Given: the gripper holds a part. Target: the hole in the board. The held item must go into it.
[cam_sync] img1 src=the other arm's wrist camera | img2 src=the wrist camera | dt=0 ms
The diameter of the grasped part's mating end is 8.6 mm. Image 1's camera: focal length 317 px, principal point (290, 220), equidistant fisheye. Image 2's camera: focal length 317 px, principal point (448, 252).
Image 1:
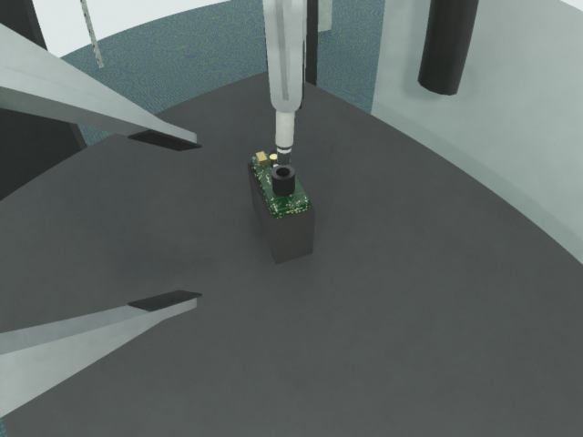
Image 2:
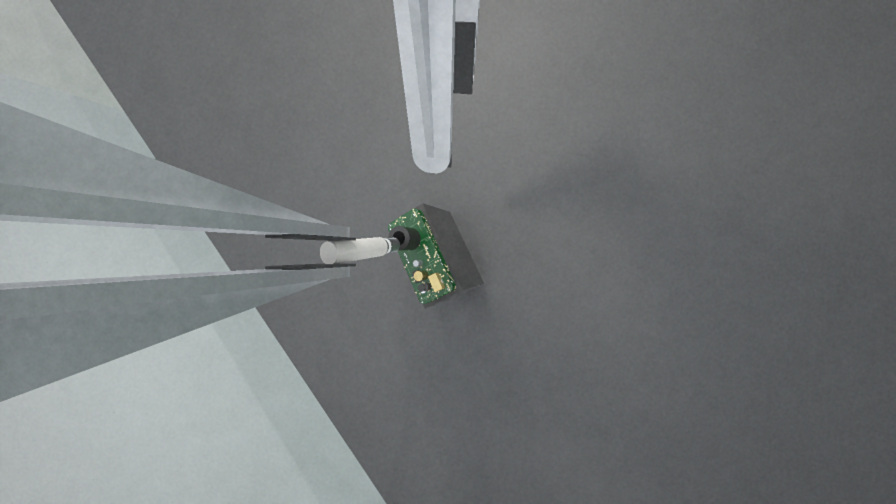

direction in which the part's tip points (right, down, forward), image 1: [-0.04, 0.71, 0.70]
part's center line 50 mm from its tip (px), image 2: (331, 252)
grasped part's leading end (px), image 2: (394, 244)
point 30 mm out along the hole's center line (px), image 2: (368, 235)
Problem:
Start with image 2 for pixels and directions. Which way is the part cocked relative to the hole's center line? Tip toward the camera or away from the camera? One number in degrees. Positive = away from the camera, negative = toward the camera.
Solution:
-2
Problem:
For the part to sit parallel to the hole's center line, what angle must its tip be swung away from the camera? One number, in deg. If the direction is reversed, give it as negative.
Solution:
2
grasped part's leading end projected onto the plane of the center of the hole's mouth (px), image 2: (398, 244)
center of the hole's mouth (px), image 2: (398, 238)
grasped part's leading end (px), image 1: (283, 161)
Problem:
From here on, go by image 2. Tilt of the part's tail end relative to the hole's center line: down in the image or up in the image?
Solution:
down
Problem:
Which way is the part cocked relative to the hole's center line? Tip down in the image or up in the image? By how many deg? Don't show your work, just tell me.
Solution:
up, 6 degrees
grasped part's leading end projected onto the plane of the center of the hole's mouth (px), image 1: (283, 167)
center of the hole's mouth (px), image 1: (283, 171)
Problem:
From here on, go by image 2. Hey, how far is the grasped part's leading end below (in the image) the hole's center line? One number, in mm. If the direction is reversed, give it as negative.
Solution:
4.2
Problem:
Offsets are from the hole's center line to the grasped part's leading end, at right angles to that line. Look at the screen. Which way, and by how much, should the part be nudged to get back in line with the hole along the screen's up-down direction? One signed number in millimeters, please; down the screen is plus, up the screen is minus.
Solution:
-4.2 mm
